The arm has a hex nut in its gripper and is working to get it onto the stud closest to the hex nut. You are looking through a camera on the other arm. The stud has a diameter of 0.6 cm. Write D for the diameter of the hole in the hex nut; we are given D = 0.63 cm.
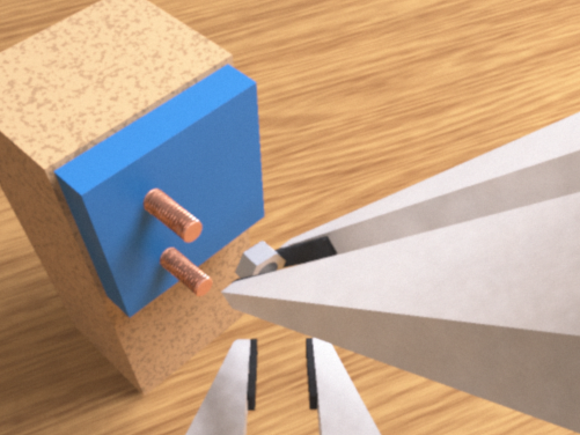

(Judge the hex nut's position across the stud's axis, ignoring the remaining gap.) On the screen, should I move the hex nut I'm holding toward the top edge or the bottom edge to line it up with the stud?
bottom

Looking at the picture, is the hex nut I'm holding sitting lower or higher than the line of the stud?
higher

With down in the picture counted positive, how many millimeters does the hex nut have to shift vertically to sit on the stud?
4 mm

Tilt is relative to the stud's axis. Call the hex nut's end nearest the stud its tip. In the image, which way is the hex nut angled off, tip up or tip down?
Tip up

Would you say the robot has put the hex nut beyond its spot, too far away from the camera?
Yes

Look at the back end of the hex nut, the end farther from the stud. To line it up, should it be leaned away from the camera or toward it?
Away

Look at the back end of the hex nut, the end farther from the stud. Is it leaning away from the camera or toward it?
Toward it

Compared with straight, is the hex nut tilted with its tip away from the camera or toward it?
It's tilted with its tip away from the camera.
